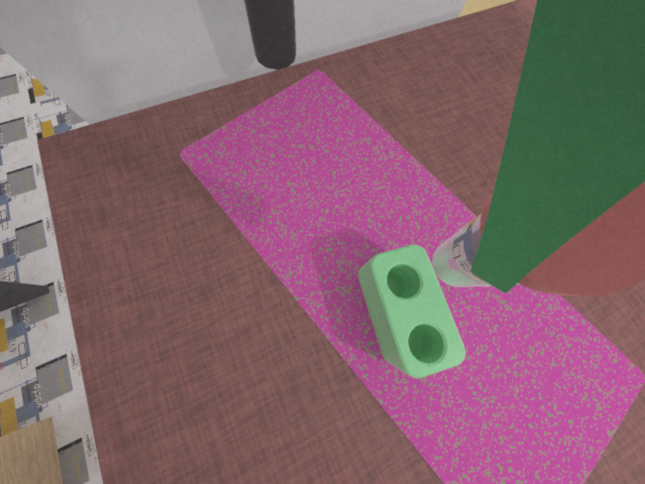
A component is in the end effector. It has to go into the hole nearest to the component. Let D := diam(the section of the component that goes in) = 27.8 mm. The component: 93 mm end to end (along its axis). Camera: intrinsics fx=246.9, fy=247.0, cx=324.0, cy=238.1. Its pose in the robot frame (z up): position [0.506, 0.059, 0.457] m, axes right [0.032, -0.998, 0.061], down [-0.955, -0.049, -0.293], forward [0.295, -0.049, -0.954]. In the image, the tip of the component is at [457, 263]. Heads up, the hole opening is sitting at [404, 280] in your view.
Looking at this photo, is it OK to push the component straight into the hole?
No. Swing the component's tail end 17.4 deg to the far side, pivoting on its tip. Then slide it straight in.
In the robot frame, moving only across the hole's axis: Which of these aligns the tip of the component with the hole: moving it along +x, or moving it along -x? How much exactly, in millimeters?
+x, 0.5 mm
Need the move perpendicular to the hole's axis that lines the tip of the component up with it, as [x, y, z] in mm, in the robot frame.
[0.5, 0.4, 0.0]
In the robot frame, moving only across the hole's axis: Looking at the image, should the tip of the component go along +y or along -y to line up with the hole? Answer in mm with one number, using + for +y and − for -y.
0.4
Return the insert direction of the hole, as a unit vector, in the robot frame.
[0.00, 0.00, -1.00]
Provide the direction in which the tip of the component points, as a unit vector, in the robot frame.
[0.10, -0.28, -0.95]
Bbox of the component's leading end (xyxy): [434, 242, 481, 284]
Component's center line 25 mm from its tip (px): [471, 257]
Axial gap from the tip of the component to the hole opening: 83.4 mm
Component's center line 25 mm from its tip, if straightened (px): [486, 253]
